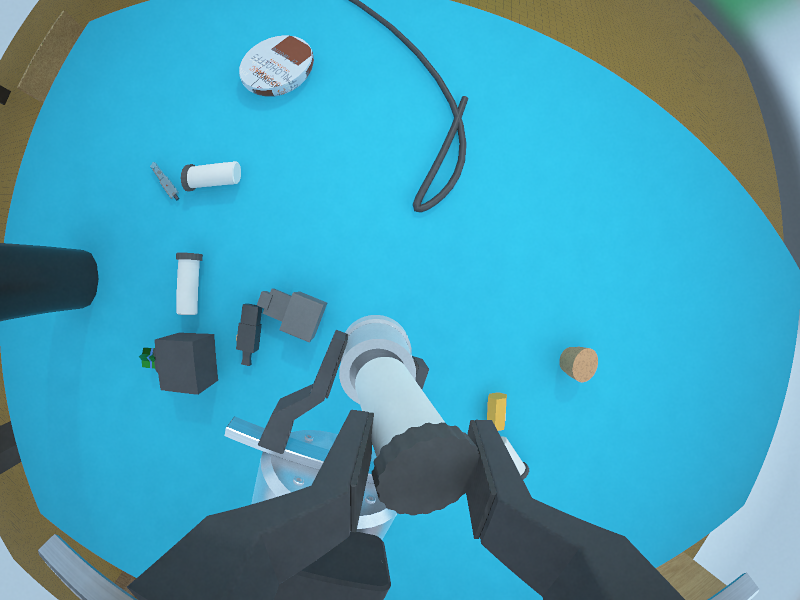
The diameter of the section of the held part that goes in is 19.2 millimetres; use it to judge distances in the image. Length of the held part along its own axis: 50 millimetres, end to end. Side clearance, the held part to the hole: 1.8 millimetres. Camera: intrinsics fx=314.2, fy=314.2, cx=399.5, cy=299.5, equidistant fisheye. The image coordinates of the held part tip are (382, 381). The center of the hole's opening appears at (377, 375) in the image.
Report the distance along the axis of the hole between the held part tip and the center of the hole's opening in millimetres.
16 mm
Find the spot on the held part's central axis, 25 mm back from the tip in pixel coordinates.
(401, 419)
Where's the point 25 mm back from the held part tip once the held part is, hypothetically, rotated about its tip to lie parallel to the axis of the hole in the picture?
(386, 420)
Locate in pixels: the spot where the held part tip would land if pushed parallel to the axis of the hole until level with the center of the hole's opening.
(380, 363)
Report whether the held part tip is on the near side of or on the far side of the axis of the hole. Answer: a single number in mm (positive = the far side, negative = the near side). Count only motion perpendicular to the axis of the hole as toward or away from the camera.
-5
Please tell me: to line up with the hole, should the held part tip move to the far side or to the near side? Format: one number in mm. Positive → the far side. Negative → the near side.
5
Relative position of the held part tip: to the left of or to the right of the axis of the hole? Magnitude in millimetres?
1 mm right
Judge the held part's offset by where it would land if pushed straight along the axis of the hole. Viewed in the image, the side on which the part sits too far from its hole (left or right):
Right
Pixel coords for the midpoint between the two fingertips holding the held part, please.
(419, 440)
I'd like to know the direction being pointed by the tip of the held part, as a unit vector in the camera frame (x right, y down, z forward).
[-0.26, -0.20, 0.94]
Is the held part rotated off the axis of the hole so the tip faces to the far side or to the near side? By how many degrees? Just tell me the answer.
1 degree to the near side
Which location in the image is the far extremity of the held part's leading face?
(384, 402)
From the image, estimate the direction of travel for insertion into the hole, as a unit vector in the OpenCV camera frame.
[-0.10, -0.19, 0.98]
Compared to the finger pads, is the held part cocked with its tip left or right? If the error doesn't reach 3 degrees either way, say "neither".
left
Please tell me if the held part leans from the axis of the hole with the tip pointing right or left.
left
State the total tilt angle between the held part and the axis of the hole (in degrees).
9
